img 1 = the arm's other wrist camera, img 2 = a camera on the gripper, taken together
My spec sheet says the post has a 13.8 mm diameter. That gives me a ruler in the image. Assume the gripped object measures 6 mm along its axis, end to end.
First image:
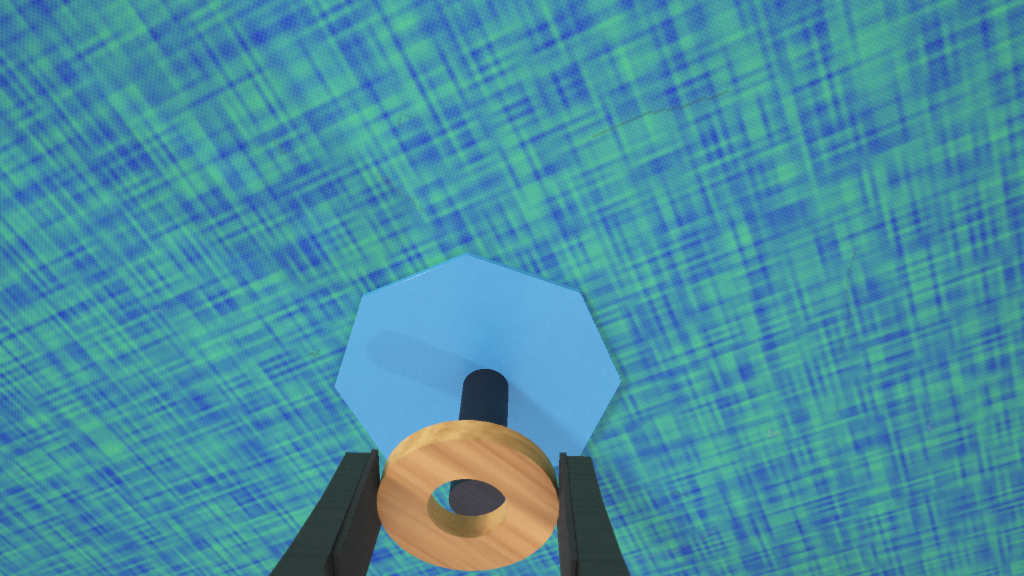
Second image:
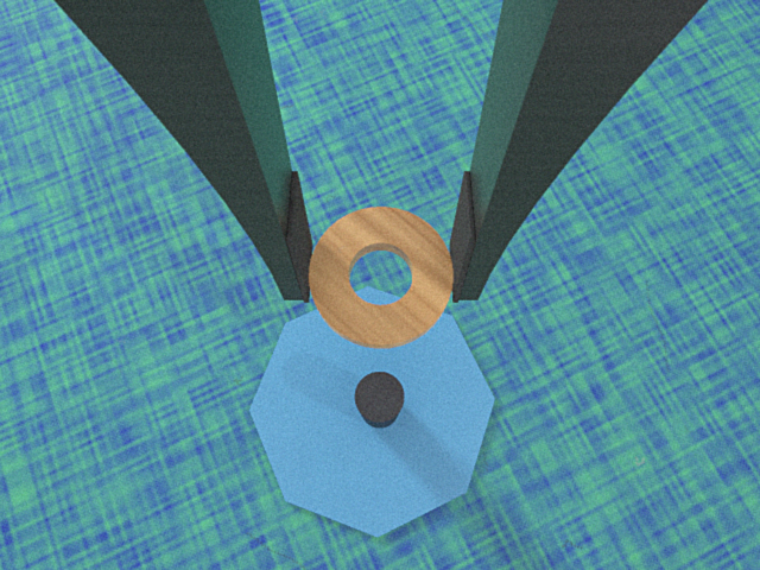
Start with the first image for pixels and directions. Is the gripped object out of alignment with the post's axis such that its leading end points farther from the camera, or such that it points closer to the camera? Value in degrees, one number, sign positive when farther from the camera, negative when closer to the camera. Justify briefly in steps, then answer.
If it were straight, the gripped object would be seen about 45° from end-on
It's seen about 45° from end-on
Its back end leans 45 - 45 = 0°
=> 0
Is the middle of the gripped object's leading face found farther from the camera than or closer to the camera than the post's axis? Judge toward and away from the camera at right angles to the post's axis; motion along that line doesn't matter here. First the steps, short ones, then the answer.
Leading end at (469, 487), post at (476, 500)
Gap along the axis ≈ 22.3 mm
Pushed straight on, it lands at (476, 414)
Its miss has a component of 85.7 px closer to the camera
Scale that way ≈ 3.21 px/mm
Offset = 85.7 / 3.21 = 26.7 mm
=> closer
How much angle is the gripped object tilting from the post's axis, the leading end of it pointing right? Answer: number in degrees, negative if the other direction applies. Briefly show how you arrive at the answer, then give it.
Leading end at (469, 487)
10 mm back along its center line: (466, 527)
If it were straight, that would be at (466, 527)
The difference has a component of 0.0 px right
At about 5.41 px/mm, that's 0.0 / 5.41 = 0.0 mm
Its back end leans asin(0.0 / 10) = 0° that way
=> 0
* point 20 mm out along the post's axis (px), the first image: (471, 569)
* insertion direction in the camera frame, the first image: [0.02, -0.49, 0.87]
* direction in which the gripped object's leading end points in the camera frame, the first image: [0.02, -0.49, 0.87]
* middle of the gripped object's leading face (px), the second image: (381, 279)
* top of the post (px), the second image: (379, 396)
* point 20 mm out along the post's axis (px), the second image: (379, 389)
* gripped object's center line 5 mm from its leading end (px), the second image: (381, 274)
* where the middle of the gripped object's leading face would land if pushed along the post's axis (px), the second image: (381, 301)
